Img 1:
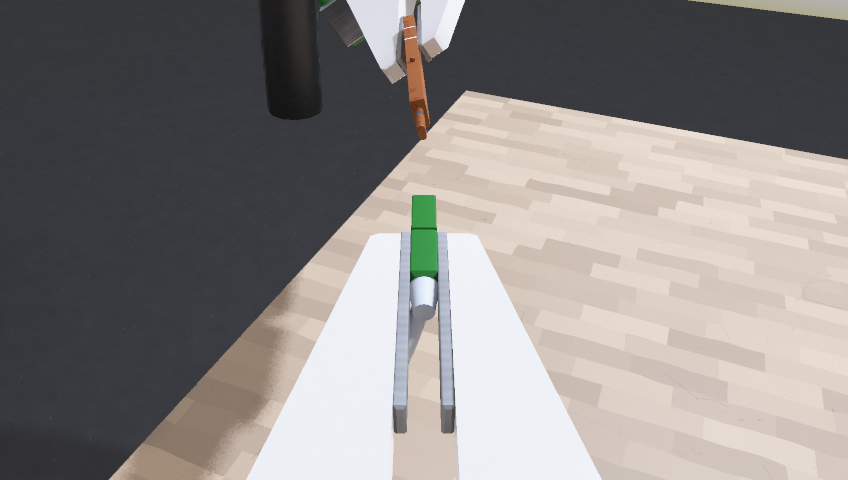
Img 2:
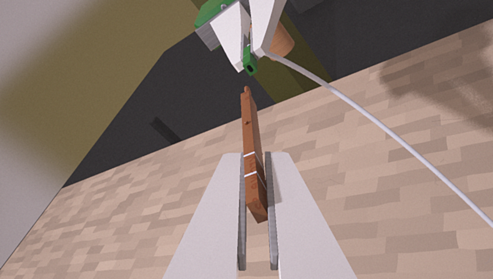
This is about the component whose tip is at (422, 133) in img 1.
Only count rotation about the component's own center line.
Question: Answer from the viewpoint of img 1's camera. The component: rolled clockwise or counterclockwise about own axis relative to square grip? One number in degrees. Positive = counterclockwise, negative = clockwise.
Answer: -22
